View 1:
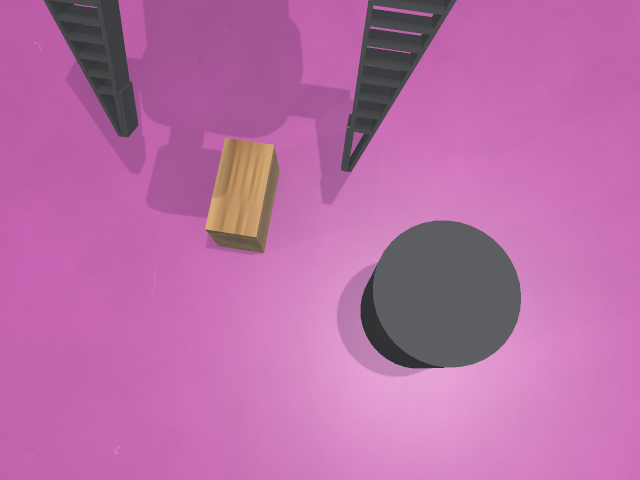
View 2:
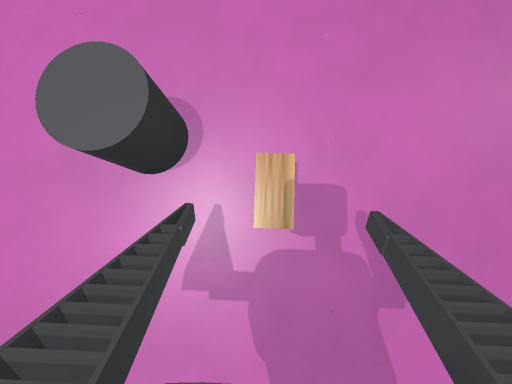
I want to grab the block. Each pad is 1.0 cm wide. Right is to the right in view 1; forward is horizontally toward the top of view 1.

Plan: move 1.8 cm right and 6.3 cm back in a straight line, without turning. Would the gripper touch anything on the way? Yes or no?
Yes
